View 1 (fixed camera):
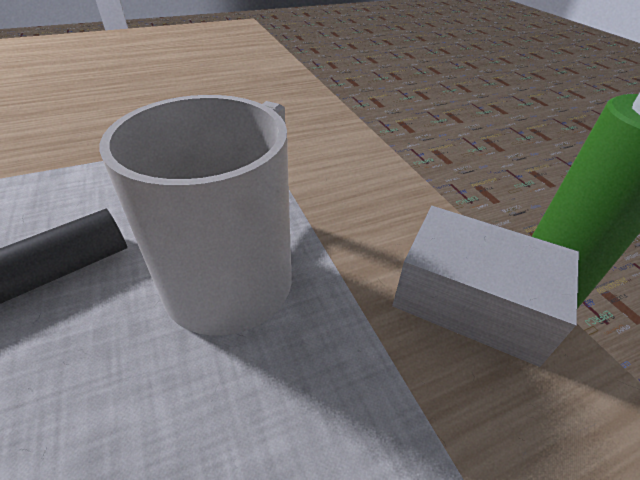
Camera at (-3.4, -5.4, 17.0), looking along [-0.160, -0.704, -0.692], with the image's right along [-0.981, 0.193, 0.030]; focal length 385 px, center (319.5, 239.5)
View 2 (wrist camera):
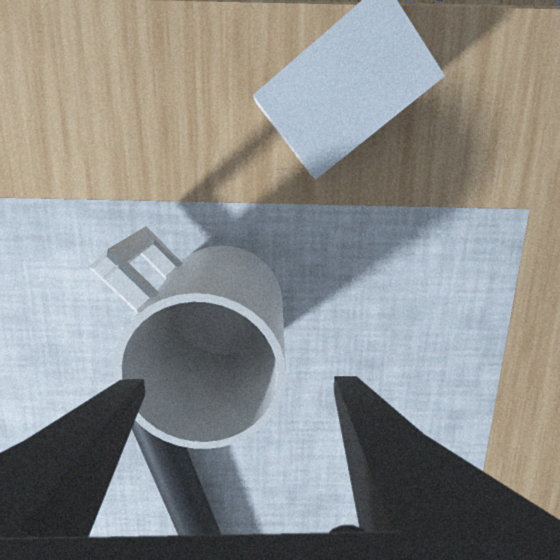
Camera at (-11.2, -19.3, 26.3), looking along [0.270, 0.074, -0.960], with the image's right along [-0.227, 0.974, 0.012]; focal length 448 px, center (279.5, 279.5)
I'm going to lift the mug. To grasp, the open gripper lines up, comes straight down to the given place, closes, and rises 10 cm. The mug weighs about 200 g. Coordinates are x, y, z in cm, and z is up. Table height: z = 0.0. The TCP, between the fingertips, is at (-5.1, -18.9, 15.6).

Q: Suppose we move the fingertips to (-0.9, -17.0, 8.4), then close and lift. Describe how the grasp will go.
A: It's held firmly, and lifts cleanly.
